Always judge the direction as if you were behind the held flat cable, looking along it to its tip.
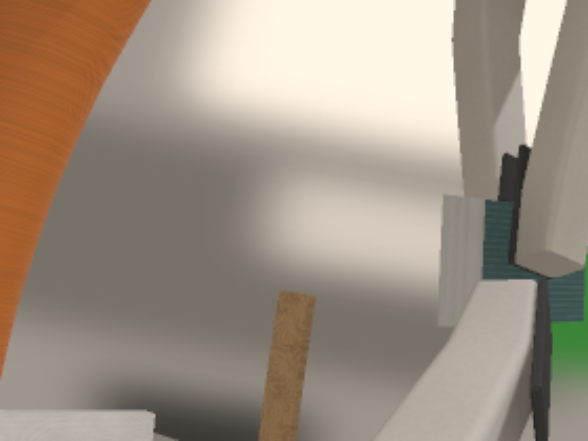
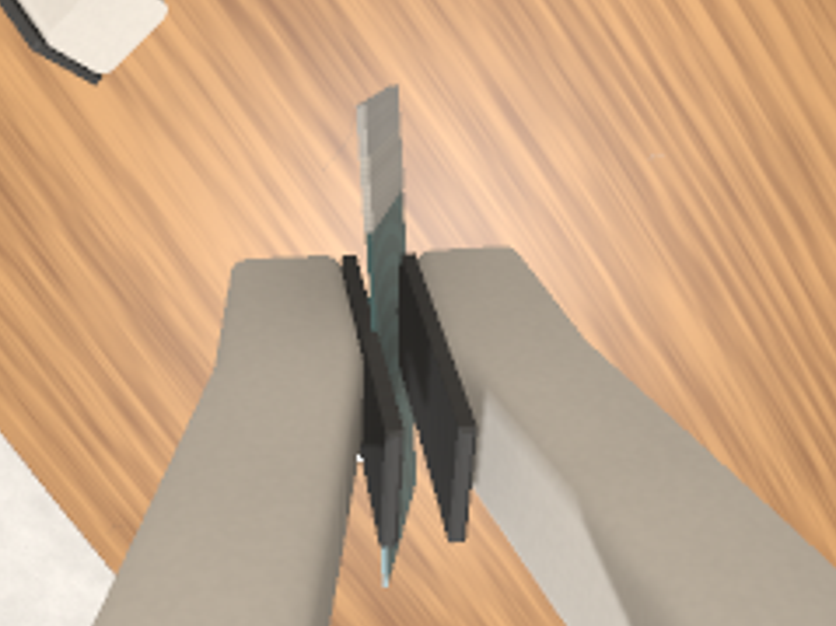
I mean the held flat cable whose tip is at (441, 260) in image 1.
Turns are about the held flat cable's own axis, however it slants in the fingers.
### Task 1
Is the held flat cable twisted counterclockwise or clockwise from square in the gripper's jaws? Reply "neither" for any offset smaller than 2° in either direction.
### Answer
counterclockwise
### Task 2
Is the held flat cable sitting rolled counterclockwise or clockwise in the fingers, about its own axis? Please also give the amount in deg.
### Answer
15.5° counterclockwise
